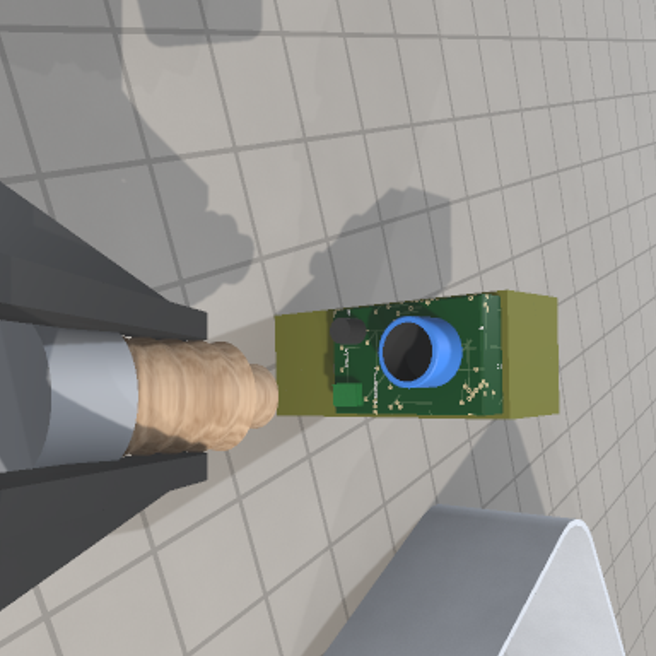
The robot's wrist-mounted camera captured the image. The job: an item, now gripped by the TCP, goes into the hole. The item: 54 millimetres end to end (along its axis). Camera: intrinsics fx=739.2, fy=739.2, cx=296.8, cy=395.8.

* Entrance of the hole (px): (406, 352)
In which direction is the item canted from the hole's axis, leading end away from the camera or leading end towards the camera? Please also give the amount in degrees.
0.6 degrees towards
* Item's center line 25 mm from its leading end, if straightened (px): (161, 400)
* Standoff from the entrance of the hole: 52.4 mm
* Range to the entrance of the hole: 19.7 cm
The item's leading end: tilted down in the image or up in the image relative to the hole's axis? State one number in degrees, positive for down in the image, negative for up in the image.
1.9
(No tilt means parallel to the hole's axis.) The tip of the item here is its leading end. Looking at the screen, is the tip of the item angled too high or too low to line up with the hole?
Too low
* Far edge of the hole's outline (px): (382, 352)
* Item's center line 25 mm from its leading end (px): (160, 396)
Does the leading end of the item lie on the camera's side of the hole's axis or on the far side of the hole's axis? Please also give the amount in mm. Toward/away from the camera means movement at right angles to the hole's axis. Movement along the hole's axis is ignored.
2.7 mm to the far side
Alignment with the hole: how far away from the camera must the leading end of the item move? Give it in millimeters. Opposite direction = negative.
-2.7
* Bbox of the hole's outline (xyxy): [382, 322, 432, 381]
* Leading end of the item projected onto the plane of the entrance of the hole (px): (398, 389)
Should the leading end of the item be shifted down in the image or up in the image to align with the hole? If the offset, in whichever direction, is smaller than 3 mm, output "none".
Up
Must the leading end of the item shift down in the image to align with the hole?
No
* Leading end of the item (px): (256, 396)
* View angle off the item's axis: 46.6 degrees
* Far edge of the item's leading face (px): (236, 395)
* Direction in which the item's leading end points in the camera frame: [0.69, 0.00, 0.73]
